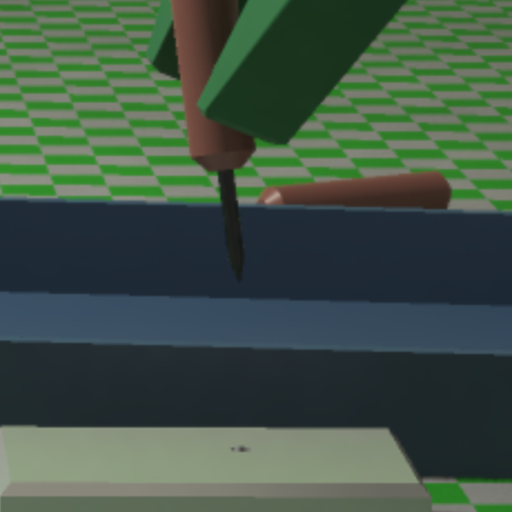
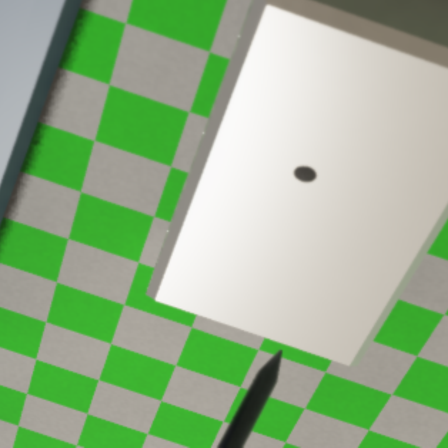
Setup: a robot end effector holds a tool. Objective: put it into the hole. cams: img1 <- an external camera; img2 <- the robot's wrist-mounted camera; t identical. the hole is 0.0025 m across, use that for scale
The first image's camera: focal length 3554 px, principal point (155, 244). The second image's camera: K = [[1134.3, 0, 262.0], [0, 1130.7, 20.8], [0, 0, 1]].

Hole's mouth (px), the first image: (240, 449)
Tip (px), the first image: (239, 282)
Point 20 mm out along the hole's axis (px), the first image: (246, 284)
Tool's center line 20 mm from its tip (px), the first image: (218, 112)
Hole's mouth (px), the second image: (305, 174)
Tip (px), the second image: (281, 350)
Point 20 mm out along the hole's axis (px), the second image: (269, 333)
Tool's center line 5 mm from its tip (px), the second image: (256, 396)
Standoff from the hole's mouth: 20.5 mm
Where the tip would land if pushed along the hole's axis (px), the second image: (315, 185)
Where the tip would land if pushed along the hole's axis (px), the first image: (233, 452)

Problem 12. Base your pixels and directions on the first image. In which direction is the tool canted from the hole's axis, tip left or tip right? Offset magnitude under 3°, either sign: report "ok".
Right

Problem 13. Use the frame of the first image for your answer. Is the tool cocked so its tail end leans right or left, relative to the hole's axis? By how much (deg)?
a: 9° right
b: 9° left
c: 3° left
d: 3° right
b

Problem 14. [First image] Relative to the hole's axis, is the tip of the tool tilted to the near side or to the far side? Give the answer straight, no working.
Near side

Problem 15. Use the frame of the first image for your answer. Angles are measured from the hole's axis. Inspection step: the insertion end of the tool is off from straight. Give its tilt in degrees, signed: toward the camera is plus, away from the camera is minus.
12°

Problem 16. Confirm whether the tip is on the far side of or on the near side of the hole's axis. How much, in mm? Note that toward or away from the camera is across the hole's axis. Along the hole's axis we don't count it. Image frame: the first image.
1.6 mm to the near side

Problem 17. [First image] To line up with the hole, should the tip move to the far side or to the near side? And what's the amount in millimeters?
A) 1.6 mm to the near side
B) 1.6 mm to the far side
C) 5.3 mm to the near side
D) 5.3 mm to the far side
B

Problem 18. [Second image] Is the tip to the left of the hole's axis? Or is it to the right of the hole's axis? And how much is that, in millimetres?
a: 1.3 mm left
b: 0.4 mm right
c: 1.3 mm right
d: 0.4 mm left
c

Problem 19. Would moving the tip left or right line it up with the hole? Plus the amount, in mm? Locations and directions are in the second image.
1.3 mm left
